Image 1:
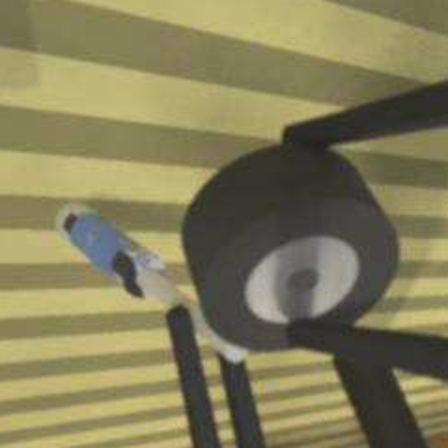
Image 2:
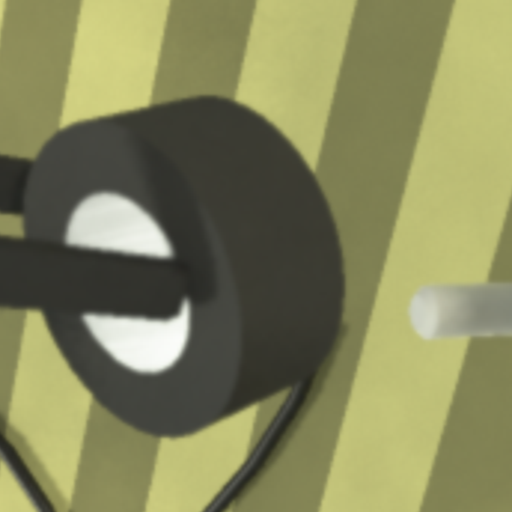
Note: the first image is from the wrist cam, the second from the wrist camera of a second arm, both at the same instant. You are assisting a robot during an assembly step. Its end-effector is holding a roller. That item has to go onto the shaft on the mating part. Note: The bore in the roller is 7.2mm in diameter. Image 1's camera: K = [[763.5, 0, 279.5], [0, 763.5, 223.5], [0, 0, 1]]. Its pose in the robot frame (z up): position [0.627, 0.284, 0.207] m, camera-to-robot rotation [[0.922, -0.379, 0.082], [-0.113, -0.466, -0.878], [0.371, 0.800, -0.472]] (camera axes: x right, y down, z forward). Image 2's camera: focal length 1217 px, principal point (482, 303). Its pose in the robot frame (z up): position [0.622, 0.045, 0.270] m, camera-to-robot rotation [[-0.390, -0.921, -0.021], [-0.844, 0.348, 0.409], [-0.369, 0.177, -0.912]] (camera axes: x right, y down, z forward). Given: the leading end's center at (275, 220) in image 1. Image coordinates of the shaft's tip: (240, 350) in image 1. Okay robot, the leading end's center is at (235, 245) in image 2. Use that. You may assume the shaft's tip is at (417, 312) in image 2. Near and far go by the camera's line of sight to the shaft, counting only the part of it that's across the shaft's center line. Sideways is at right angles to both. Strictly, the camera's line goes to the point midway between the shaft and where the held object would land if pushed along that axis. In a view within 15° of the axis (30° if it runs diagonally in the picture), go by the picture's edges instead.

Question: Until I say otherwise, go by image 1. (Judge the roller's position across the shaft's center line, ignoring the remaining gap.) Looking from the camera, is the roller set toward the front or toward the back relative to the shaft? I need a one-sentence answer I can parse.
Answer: It is set toward the front.
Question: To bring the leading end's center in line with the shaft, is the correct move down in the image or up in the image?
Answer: Down
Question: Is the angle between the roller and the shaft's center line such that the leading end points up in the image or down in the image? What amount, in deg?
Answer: 27° up
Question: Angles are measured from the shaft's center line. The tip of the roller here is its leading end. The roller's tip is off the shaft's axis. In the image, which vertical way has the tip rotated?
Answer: Up
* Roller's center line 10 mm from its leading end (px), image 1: (289, 251)
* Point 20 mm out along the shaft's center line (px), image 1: (283, 384)
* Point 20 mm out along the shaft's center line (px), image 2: (253, 320)
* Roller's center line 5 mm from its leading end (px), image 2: (208, 255)
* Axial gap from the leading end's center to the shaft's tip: 11.6 mm
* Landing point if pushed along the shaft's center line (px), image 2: (315, 244)
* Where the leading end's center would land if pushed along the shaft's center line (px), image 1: (249, 209)
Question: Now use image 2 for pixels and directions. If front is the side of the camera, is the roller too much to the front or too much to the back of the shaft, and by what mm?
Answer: Too much to the back, 33.3 mm.
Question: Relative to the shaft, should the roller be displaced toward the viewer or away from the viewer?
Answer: Toward the viewer
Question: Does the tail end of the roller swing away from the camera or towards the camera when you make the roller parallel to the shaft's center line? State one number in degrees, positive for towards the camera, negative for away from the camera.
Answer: -24
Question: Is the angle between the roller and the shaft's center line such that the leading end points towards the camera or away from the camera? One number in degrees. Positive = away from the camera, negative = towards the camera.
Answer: 24
